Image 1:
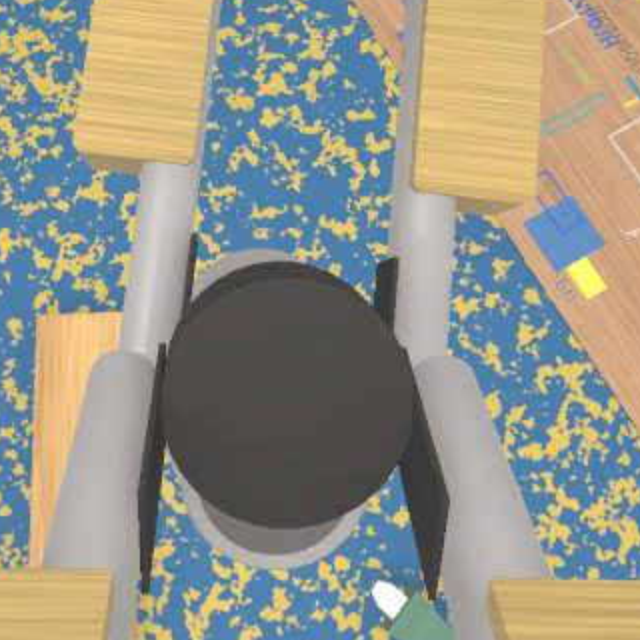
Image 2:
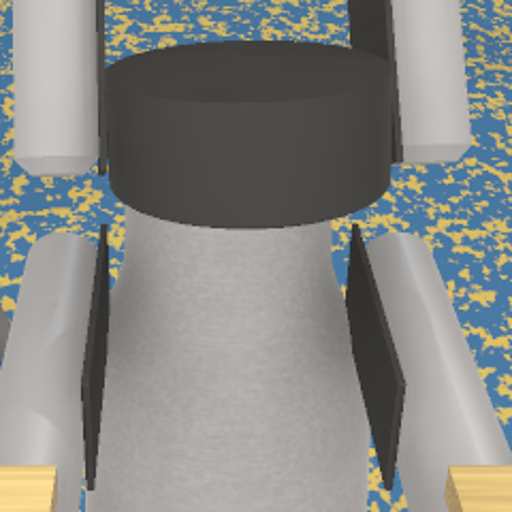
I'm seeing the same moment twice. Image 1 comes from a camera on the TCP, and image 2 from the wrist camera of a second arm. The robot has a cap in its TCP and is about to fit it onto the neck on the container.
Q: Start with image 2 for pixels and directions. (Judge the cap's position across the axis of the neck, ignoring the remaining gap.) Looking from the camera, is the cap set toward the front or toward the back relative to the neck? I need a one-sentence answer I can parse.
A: It is set toward the front.
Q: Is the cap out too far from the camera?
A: No
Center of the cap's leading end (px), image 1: [279, 373]
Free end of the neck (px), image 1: [275, 478]
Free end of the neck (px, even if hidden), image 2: [228, 156]
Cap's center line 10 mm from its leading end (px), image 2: [246, 93]
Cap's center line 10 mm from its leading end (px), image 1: [285, 396]
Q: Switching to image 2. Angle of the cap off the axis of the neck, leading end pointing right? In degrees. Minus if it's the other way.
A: 2
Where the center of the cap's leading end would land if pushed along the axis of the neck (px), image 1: [278, 368]
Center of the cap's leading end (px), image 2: [248, 177]
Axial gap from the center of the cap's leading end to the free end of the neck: 0.26 cm
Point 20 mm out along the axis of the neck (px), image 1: [282, 545]
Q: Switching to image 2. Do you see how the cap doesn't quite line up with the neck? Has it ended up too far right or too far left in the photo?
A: It's ended up too far right.
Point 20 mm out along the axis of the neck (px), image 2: [229, 8]
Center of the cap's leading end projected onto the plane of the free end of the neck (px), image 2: [248, 198]
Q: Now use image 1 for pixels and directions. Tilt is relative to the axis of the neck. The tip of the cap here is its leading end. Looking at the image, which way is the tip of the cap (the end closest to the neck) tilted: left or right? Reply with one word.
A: left
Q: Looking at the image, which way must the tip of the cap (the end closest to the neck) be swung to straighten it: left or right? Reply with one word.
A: right
